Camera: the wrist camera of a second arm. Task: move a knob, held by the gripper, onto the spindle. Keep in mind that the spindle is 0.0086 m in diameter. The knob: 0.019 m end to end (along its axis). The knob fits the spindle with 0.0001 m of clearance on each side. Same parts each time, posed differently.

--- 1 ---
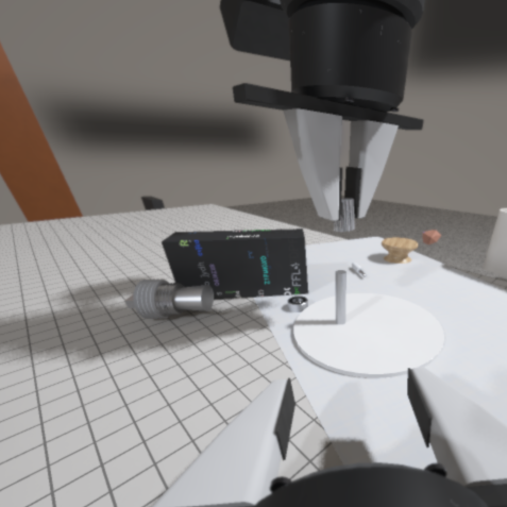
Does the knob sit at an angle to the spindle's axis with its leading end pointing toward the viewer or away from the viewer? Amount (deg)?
0°
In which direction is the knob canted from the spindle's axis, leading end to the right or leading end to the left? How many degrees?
6° right

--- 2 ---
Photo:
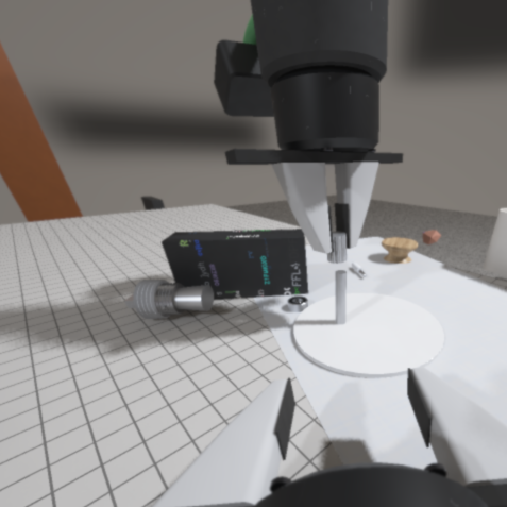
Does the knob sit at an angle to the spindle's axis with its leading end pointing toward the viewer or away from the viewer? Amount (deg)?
2° away
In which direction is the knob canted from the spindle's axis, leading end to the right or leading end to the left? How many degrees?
3° right

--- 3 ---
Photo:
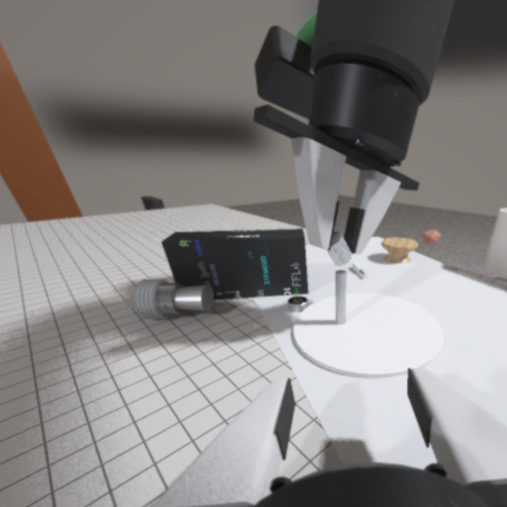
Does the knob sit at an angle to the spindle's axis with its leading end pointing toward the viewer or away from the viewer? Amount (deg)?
26° away
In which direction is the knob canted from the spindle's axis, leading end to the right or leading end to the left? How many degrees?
24° right

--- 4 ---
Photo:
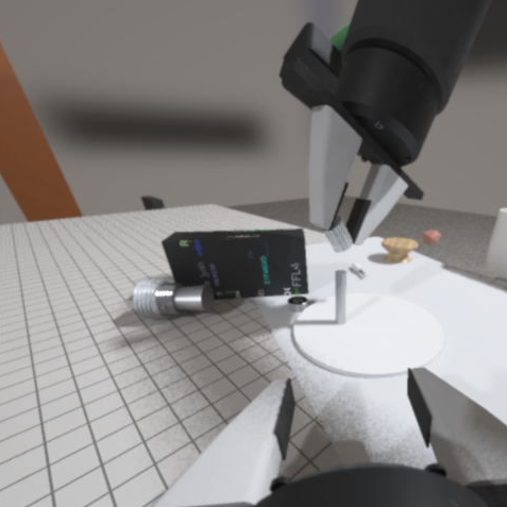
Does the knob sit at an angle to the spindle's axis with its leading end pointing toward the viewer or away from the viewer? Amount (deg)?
22° away
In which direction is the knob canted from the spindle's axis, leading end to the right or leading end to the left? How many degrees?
24° right

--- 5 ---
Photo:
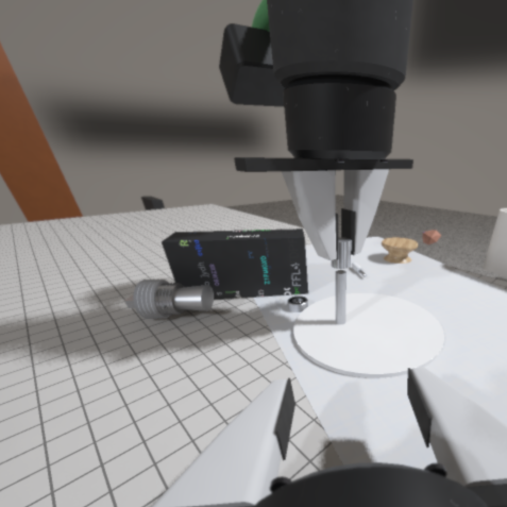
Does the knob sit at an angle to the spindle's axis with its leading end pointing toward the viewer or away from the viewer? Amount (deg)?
0°
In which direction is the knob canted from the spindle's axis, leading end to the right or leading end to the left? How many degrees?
0°

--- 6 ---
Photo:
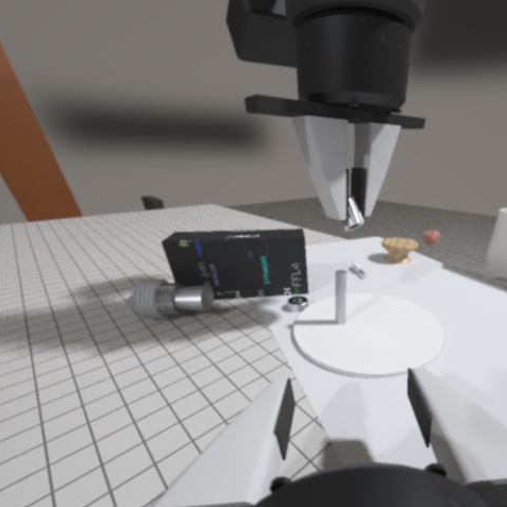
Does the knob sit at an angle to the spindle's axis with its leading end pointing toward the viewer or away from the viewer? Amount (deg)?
27° toward
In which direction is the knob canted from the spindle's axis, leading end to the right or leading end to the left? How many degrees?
22° right

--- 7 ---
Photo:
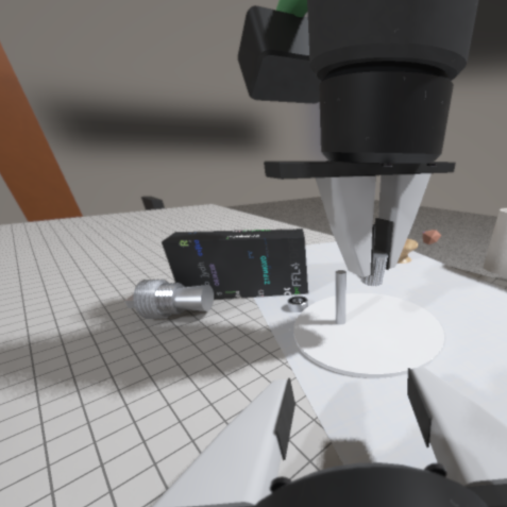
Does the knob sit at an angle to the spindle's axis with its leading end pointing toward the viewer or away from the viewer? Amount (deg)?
3° away
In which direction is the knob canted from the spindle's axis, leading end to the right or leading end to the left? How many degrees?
5° left

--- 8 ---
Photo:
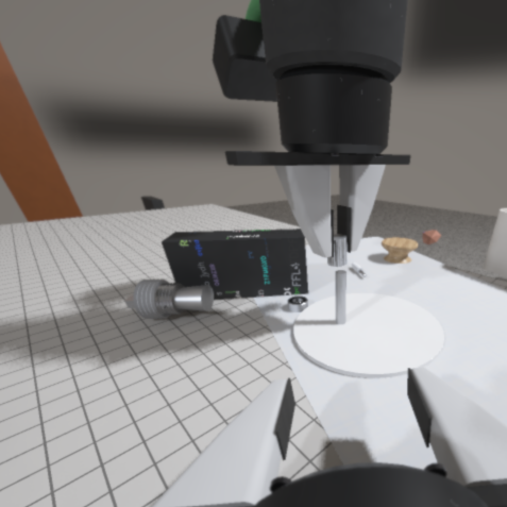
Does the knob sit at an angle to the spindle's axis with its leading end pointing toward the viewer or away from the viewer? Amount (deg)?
2° away
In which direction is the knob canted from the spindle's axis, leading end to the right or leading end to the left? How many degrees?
3° right
